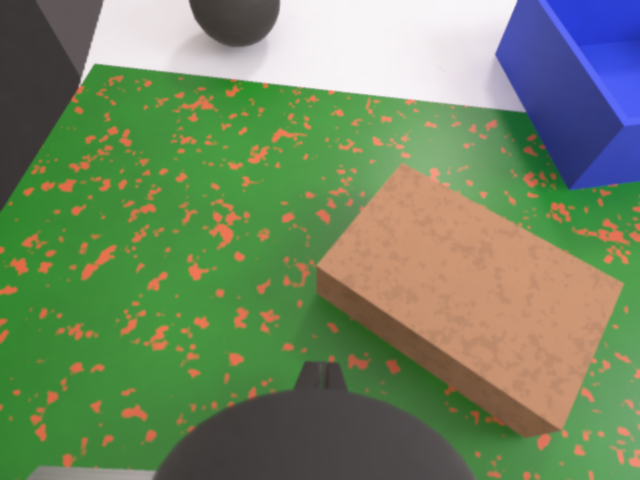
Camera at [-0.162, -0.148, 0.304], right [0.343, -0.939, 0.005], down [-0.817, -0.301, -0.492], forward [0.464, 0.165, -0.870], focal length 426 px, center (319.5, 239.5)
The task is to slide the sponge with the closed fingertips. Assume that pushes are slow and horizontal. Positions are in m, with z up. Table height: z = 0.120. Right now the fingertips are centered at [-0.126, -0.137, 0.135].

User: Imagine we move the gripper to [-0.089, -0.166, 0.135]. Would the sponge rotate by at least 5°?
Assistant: No
